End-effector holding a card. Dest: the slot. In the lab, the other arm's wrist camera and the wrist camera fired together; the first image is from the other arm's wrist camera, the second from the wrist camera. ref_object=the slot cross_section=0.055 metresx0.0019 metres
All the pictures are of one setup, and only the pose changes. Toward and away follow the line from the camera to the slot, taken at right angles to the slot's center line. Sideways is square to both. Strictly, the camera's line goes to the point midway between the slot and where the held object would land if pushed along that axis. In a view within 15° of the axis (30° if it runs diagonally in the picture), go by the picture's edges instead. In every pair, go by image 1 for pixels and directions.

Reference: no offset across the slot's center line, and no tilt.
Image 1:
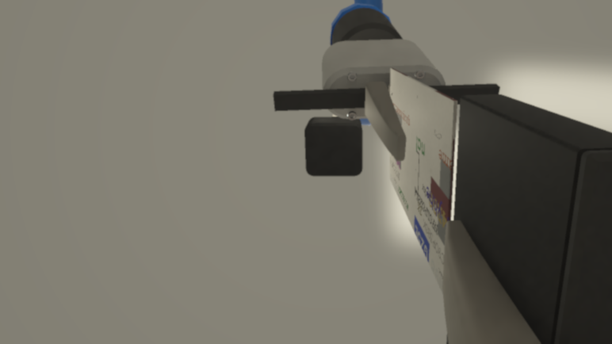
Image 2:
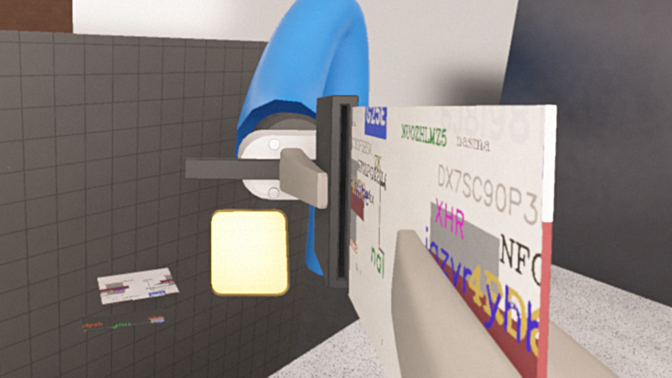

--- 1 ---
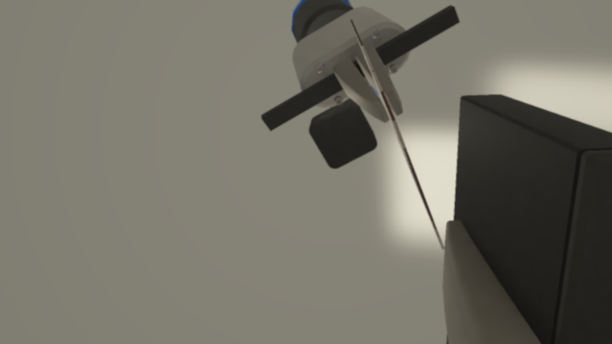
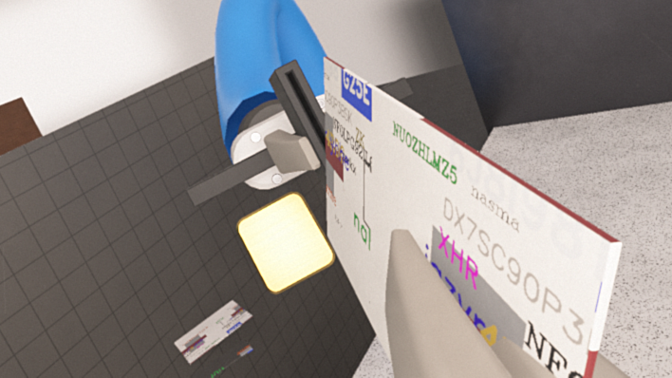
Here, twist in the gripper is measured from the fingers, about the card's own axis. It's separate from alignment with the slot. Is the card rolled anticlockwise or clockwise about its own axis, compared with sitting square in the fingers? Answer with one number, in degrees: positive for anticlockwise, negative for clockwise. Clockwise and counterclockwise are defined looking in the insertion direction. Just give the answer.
5
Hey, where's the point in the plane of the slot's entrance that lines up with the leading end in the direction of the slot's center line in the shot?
[452, 242]
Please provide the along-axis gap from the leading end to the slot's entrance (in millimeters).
25 mm

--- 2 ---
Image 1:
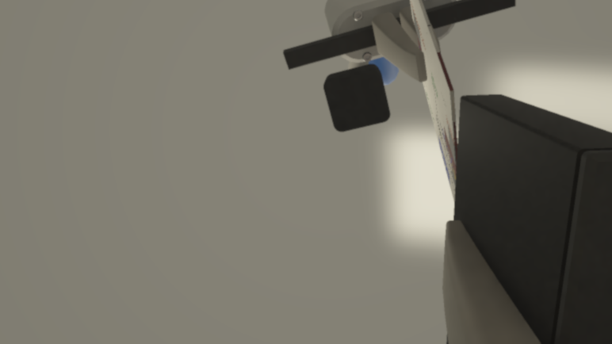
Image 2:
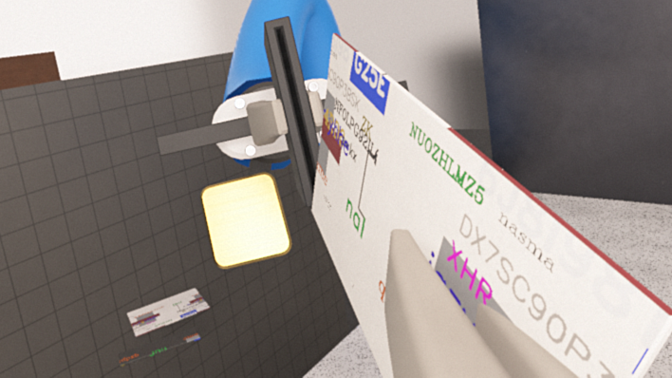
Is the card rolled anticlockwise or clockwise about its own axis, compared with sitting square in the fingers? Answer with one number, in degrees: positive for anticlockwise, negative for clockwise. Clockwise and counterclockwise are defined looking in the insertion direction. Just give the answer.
-2
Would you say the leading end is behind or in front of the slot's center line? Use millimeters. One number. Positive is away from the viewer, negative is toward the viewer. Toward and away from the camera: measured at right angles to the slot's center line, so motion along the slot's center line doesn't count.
-3
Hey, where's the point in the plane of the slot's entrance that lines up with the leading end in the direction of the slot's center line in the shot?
[491, 203]
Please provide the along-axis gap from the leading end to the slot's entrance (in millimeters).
20 mm
